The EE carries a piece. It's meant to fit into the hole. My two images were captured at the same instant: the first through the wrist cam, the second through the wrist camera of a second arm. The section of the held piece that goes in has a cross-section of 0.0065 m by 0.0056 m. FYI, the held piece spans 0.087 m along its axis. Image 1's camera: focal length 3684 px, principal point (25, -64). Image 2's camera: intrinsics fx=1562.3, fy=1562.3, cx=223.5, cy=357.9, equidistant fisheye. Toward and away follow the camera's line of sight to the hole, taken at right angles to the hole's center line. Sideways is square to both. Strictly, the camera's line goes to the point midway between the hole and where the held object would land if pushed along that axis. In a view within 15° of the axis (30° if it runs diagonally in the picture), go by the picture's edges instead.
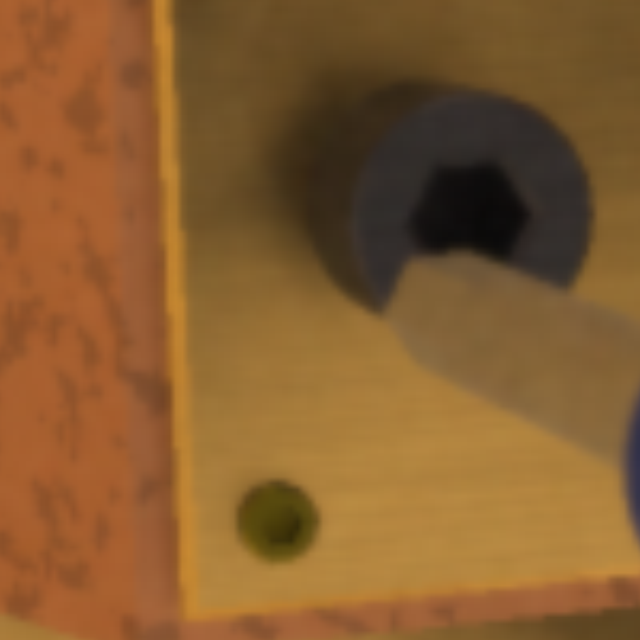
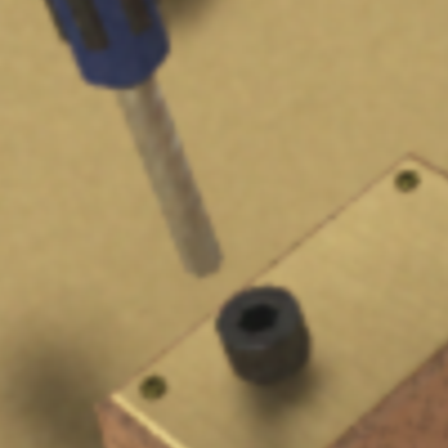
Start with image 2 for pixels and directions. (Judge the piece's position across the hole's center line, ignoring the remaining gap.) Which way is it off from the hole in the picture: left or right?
Left

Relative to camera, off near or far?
Far

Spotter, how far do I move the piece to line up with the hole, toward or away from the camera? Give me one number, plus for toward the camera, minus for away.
+3.9 mm
